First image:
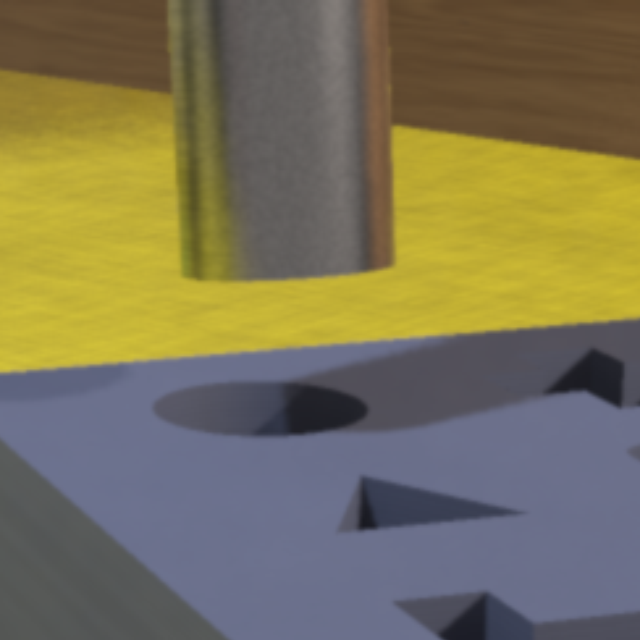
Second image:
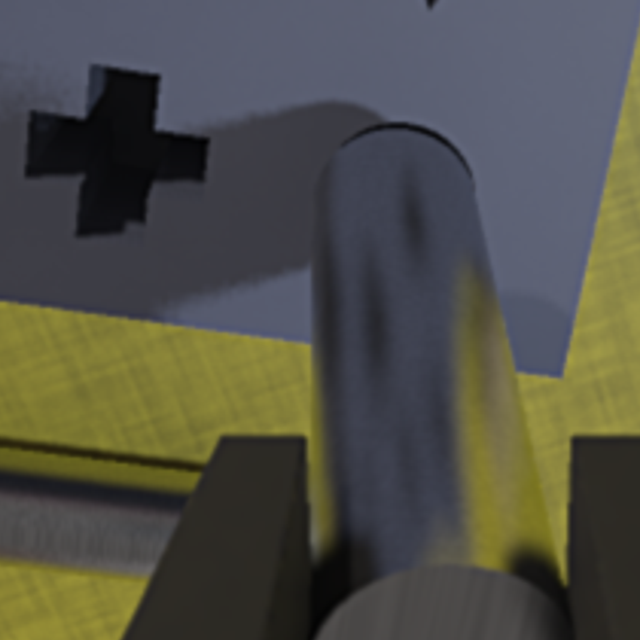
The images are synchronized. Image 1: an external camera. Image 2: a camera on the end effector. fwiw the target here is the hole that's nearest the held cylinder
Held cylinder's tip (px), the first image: (288, 269)
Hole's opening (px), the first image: (260, 408)
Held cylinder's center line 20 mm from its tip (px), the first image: (278, 30)
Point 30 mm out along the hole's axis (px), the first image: (266, 60)
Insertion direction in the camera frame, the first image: [0.02, 0.94, 0.33]
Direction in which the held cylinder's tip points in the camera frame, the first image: [0.07, 0.98, 0.21]
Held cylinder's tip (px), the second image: (394, 208)
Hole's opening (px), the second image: (398, 200)
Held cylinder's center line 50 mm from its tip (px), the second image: (419, 438)
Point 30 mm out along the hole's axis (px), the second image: (413, 275)
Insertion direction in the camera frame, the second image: [-0.08, -0.40, 0.91]
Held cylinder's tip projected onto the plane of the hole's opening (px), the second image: (388, 181)
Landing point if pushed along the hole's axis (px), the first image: (285, 412)

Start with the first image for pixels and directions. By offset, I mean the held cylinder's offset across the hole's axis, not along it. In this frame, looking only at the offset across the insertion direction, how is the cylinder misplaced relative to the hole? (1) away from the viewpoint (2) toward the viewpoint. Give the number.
2

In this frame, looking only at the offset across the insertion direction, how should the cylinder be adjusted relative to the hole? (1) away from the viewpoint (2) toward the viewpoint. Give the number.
1

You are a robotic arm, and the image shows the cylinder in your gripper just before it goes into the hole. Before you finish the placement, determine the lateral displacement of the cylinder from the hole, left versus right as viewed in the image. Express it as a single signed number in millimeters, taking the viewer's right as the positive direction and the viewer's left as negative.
+2.2 mm

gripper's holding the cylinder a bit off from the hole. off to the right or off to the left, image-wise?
to the right

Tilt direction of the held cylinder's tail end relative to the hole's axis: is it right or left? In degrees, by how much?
Left, 3.6°

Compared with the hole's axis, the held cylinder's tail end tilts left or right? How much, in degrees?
Left, 3.6°

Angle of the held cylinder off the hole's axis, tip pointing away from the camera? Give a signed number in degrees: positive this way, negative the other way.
-6.9

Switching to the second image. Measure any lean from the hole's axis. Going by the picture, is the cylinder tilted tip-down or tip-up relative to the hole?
tip-up
